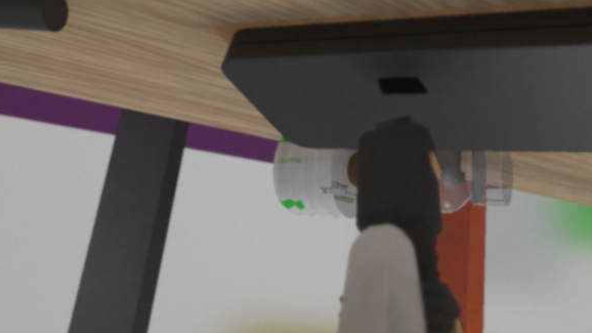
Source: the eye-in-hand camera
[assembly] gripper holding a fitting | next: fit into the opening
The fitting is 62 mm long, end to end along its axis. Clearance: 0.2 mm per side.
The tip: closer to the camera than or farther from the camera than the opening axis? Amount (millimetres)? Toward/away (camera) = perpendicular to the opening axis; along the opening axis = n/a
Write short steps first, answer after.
Tip at (396, 127), opening at (400, 86)
Gap along the axis ≈ 9.8 mm
Pushed straight in, it lands at (401, 96)
Its miss has a component of 10.2 px farther from the camera
Scale that way ≈ 1.84 px/mm
Offset = 10.2 / 1.84 = 5.5 mm
So: farther, 5.5 mm
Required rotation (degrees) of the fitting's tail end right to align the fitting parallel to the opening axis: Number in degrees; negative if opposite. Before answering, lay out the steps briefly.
Tip at (396, 127)
20 mm back along its center line: (398, 192)
If it were straight, that would be at (384, 198)
The difference has a component of 12.7 px right
At about 4.05 px/mm, that's 12.7 / 4.05 = 3.1 mm
Its tail end leans asin(3.1 / 20) = 9° that way, so its tip points left
So: -9
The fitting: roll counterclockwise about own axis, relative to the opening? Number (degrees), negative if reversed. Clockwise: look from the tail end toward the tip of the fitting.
1
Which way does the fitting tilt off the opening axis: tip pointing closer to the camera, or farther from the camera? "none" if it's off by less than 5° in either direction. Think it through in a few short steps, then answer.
If it were straight, the fitting would be seen about 63° from end-on
It's seen about 51° from end-on
Its tail end leans 63 - 51 = 12° closer to the camera, so its tip points farther from the camera
So: farther
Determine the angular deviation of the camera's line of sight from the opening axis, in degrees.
59°
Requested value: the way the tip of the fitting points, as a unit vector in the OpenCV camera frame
[-0.04, -0.71, 0.70]
